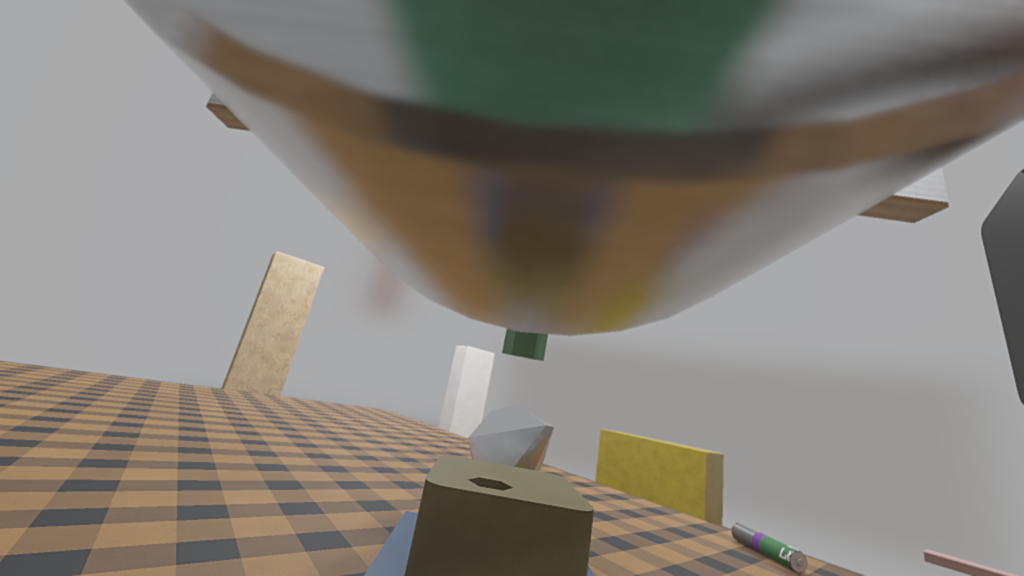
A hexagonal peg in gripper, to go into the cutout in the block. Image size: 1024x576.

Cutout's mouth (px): (490, 483)
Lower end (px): (522, 357)
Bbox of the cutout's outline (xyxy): [468, 477, 512, 490]
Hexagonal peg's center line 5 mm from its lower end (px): (525, 343)
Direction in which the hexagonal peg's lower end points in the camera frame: [-0.19, 0.96, -0.20]
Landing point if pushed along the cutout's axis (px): (500, 488)
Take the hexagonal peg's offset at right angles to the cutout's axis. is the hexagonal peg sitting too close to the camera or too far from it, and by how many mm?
too close to the camera, 4.3 mm
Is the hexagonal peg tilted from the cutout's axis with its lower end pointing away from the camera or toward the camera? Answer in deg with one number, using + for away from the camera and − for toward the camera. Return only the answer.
5
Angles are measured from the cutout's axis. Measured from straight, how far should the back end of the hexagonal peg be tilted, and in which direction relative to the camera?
5°, away from the camera
